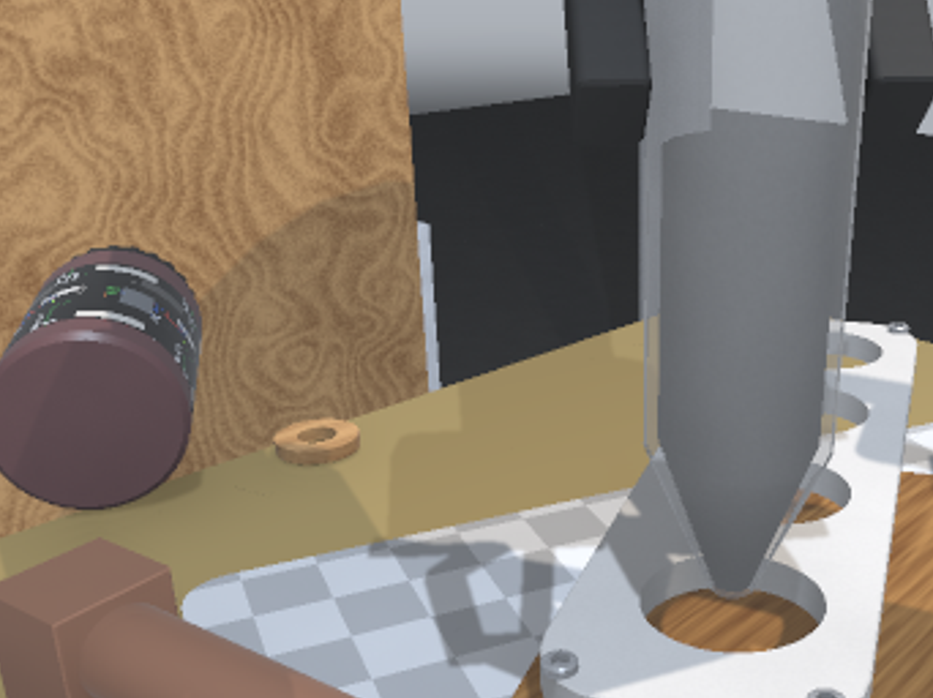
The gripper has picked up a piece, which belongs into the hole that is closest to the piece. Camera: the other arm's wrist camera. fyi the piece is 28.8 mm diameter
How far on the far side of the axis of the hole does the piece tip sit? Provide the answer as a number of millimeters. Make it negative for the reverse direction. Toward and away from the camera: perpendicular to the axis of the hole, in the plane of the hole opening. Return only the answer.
+0.3

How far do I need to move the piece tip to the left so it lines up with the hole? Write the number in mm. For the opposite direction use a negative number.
-0.2

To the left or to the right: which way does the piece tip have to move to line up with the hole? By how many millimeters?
0.2 mm right

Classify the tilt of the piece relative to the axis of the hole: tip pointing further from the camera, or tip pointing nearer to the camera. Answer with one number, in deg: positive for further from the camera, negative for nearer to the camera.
+3

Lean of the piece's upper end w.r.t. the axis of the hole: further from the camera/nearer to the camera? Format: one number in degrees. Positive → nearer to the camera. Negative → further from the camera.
+3

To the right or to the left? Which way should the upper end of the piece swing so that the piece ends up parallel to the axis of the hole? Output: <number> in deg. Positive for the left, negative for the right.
+1
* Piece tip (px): (731, 585)
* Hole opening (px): (732, 600)
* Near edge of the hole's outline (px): (730, 652)
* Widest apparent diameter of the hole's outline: 187 px
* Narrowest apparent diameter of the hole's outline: 98 px
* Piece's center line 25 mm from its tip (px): (737, 446)
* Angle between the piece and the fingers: 46 degrees
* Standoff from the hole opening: 2.5 mm
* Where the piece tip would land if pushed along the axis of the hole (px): (730, 598)
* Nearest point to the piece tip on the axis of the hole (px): (732, 586)
